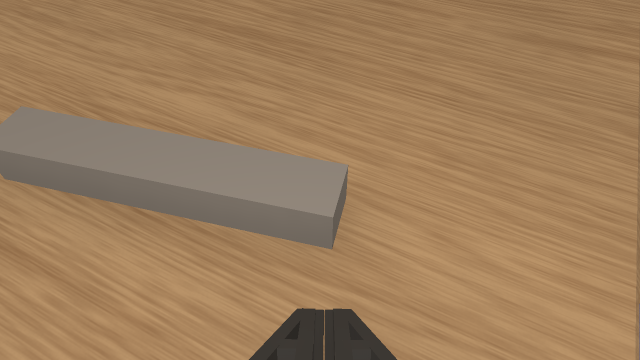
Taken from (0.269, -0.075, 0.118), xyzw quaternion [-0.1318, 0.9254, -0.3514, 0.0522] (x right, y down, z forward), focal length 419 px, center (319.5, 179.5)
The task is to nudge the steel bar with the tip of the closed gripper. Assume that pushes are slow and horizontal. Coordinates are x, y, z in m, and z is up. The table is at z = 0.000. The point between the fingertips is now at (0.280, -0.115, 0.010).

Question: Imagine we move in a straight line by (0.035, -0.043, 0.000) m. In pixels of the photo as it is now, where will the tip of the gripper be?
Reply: (261, 186)

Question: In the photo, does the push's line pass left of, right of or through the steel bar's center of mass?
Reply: Right of it

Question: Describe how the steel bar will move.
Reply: It slides, and turns counterclockwise by about 15° (seen from above).
